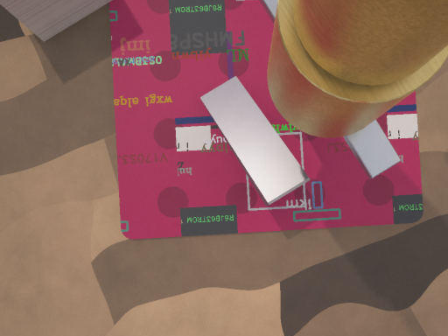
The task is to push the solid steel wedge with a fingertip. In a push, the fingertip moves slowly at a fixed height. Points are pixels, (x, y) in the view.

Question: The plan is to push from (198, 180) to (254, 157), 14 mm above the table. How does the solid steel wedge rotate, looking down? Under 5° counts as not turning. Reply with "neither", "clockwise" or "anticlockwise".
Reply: neither
